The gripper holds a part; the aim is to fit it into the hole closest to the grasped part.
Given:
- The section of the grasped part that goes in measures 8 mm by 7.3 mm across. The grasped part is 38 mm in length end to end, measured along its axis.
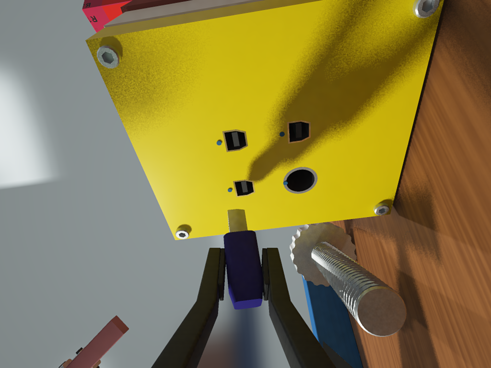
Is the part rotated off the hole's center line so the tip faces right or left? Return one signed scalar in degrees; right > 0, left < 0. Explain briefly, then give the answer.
Tip at (236, 213)
30 mm back along its center line: (245, 282)
If it were straight, that would be at (237, 274)
The difference has a component of 7.7 px right
At about 2.76 px/mm, that's 7.7 / 2.76 = 2.8 mm
Its tail end leans asin(2.8 / 30) = 5° that way, so its tip points left
Final answer: -5

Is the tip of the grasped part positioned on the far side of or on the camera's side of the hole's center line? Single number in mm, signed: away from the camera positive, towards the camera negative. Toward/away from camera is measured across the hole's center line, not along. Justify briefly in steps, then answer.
Tip at (236, 213), hole at (244, 188)
Gap along the axis ≈ 10.1 mm
Pushed straight in, it lands at (235, 197)
Its miss has a component of 9.6 px away from the camera
Scale that way ≈ 1.66 px/mm
Offset = 9.6 / 1.66 = 5.8 mm
Final answer: 5.8

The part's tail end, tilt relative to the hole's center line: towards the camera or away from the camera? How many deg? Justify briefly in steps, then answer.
If it were straight, the part would be seen about 45° from end-on
It's seen about 59° from end-on
Its tail end leans 59 - 45 = 14° away from the camera, so its tip points towards the camera
Final answer: 14° away

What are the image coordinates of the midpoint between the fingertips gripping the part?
(243, 256)
